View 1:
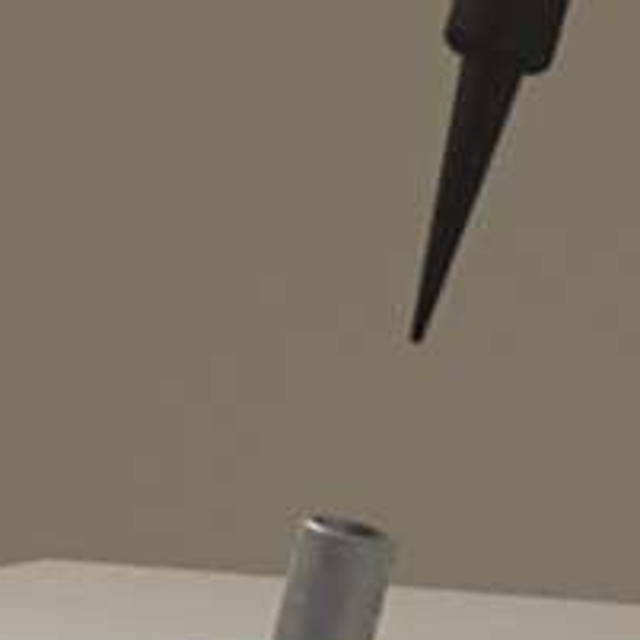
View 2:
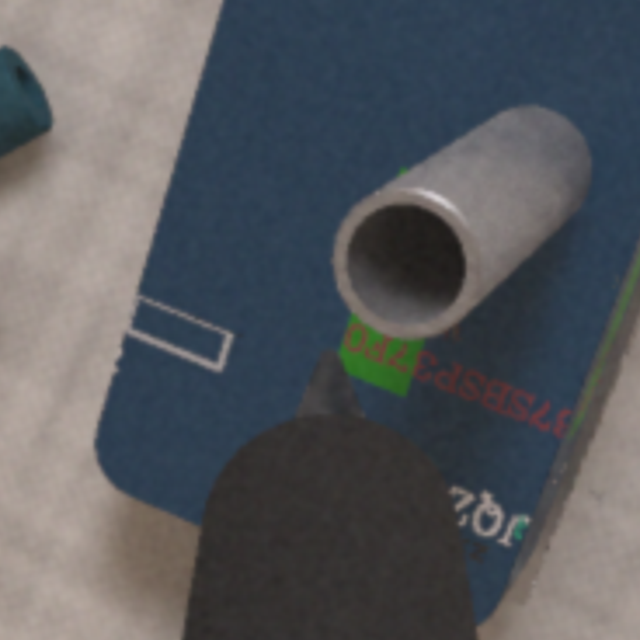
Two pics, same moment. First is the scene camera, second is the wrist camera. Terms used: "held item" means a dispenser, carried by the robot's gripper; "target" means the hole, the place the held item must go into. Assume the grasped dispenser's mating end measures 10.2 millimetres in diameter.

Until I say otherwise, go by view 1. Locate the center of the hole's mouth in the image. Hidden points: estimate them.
(351, 528)
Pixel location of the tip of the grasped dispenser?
(415, 343)
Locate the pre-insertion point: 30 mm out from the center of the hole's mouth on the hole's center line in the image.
(400, 336)
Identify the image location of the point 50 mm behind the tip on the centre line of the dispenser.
(503, 27)
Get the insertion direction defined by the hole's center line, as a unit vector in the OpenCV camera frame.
[-0.26, 0.94, 0.22]
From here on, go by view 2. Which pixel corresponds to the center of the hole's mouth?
(405, 264)
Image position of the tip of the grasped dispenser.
(329, 361)
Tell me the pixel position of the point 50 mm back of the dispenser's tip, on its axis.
(329, 557)
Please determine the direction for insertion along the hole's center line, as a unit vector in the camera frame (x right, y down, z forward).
[0.30, -0.29, 0.91]
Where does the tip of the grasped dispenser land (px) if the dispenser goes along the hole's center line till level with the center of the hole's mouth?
(418, 288)
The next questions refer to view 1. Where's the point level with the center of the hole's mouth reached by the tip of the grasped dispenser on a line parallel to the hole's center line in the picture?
(366, 530)
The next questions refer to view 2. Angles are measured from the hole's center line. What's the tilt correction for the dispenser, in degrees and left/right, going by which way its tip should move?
17.1° right
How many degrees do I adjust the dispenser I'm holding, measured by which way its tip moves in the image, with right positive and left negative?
17.1°
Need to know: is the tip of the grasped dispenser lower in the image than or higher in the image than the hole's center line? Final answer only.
lower
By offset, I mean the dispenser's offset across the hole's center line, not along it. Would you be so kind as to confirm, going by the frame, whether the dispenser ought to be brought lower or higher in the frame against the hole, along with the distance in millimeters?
Higher, 2.2 mm
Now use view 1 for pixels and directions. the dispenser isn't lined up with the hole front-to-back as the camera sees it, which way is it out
back, away from the camera
